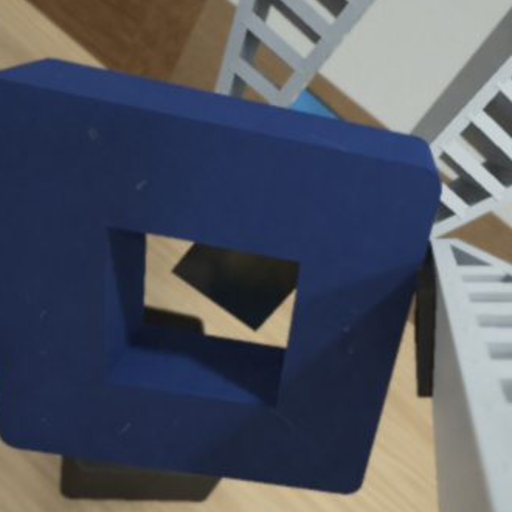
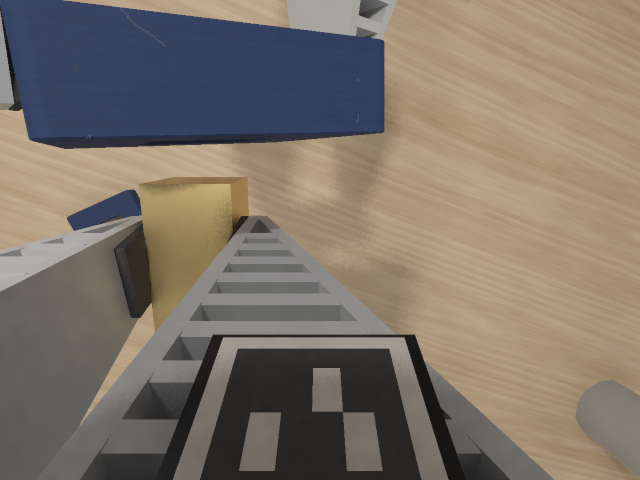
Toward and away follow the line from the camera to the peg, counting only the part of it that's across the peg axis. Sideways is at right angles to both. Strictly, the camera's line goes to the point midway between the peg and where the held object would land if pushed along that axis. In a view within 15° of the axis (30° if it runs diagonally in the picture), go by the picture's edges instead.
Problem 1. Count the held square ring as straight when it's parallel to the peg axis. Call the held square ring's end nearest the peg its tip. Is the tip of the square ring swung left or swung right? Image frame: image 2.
It's swung right.
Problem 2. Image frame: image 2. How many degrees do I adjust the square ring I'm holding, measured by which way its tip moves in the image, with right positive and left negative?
-2°
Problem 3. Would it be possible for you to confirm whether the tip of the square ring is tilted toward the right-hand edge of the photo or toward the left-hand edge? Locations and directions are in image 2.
It is tilted toward the right-hand edge.
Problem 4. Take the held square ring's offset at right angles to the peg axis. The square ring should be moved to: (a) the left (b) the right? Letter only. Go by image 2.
a
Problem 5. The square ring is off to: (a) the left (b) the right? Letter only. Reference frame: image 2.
b
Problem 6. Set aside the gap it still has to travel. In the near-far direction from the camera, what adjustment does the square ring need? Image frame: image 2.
Move it farther from the camera.
